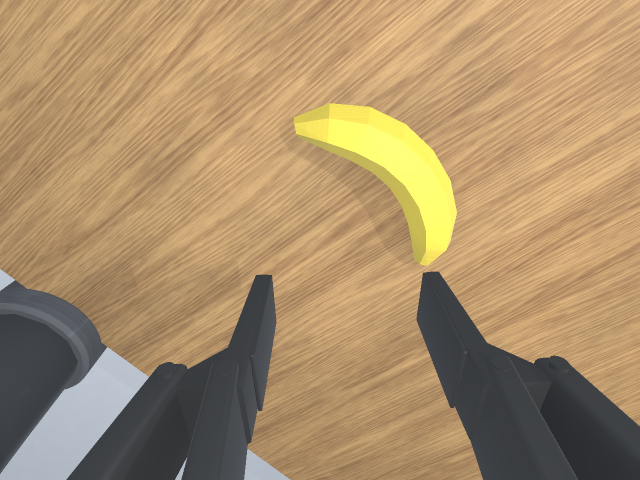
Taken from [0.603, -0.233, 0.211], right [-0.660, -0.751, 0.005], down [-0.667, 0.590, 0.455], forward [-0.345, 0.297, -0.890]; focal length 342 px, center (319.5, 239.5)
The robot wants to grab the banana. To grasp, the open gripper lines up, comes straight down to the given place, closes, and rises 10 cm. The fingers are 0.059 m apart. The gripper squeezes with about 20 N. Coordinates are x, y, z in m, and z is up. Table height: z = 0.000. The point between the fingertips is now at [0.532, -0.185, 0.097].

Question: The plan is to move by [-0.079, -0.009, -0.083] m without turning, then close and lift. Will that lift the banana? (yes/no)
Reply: no

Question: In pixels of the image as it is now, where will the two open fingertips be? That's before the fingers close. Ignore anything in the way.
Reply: [377, 288] and [462, 287]

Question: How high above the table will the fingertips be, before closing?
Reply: 0.014 m
